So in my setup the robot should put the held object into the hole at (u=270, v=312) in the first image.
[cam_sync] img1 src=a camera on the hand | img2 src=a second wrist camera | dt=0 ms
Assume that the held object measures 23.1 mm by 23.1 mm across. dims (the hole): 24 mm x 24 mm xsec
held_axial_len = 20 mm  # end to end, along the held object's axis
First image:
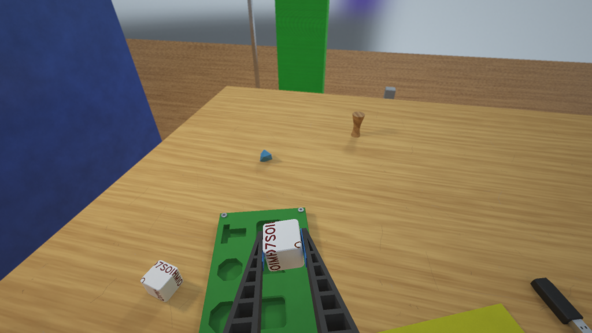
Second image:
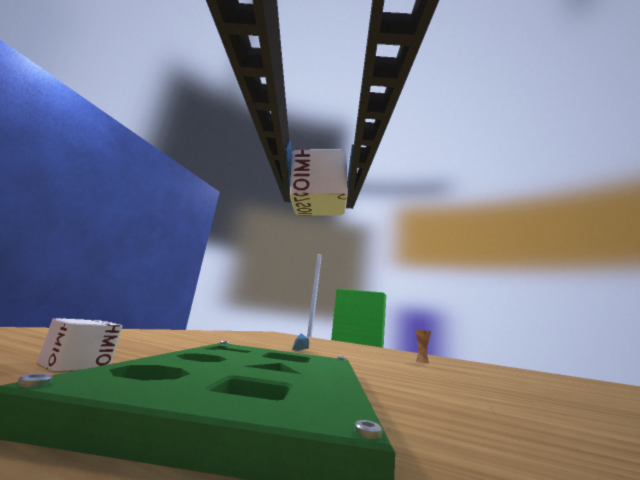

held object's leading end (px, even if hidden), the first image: (285, 254)
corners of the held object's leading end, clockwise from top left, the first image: (269, 242), (300, 238), (303, 266), (269, 271)
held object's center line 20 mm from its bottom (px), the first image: (281, 235)
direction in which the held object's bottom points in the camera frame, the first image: [0.11, 0.78, 0.61]
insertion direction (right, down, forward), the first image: [0.00, 0.80, 0.61]
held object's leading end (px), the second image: (319, 206)
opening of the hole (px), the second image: (253, 386)
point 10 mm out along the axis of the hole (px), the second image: (258, 355)
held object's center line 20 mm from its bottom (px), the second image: (319, 165)
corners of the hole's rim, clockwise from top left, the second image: (205, 389), (231, 375), (291, 383), (281, 400)
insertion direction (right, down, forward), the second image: [-0.12, 0.95, -0.28]
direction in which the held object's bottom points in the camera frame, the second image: [-0.01, 0.96, -0.28]
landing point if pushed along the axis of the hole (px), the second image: (294, 389)
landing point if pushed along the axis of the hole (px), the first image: (288, 305)
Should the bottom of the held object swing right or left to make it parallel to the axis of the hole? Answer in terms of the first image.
left
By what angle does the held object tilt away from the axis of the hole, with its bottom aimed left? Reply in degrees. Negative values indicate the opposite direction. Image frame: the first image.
-6
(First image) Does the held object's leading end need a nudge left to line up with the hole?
yes
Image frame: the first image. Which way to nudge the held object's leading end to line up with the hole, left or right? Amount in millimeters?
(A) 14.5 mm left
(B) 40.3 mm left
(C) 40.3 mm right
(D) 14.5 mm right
A
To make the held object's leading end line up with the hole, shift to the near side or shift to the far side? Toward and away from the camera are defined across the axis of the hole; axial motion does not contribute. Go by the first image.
near side
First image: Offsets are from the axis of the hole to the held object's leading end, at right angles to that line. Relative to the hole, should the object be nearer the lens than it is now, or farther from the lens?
Nearer
